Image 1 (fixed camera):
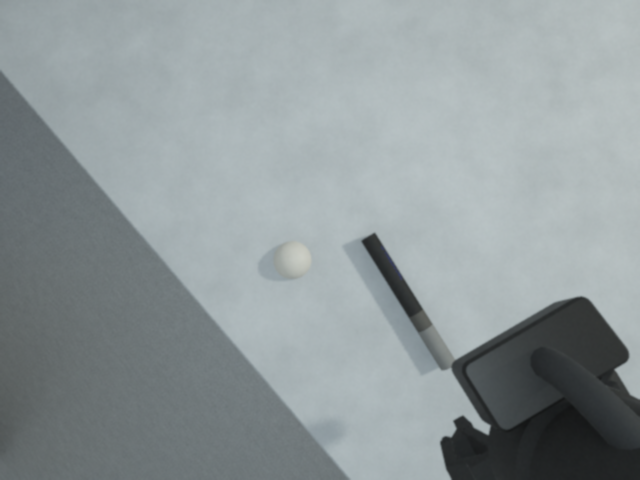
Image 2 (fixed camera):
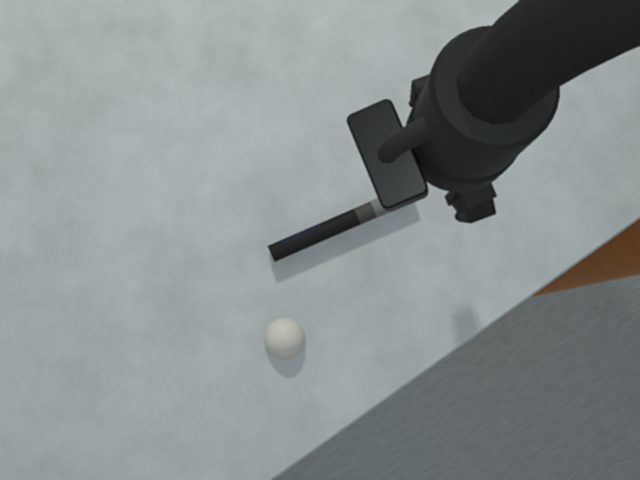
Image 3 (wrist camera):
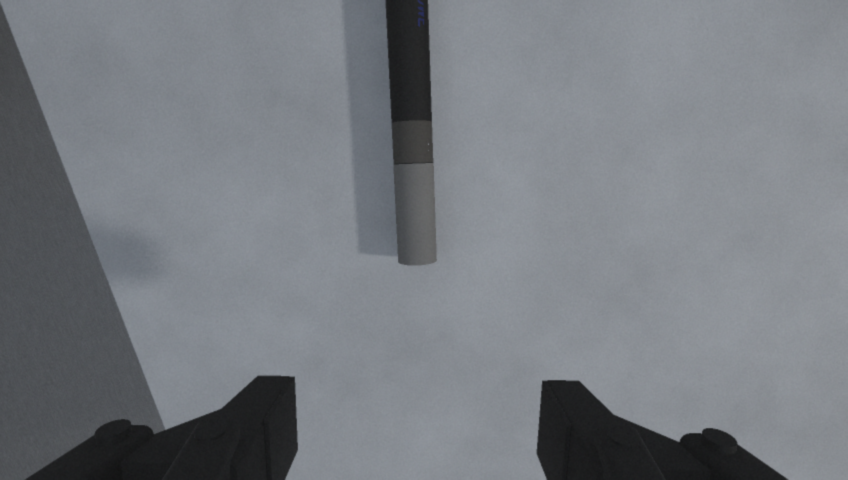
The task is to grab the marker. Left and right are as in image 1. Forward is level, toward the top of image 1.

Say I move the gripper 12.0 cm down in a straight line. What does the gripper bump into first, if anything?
The table
